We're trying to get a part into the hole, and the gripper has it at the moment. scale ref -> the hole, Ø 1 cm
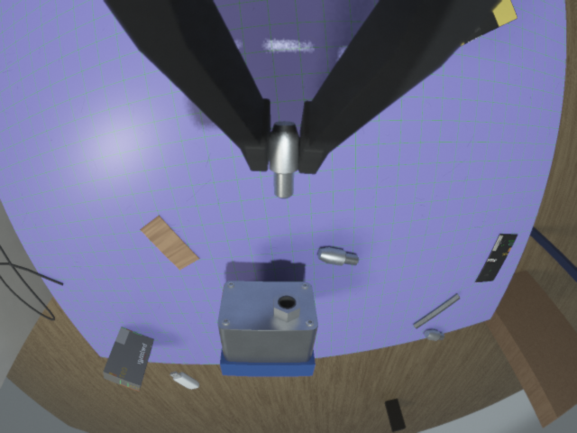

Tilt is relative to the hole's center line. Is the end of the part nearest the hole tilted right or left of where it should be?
right

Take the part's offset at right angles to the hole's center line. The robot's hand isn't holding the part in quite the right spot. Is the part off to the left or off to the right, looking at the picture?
It's off to the left.

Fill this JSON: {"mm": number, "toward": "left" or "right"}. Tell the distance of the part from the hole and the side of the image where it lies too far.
{"mm": 5.6, "toward": "left"}

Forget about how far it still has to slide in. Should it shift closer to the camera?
No

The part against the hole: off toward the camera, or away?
toward the camera

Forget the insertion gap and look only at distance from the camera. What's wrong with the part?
Too close to the camera.
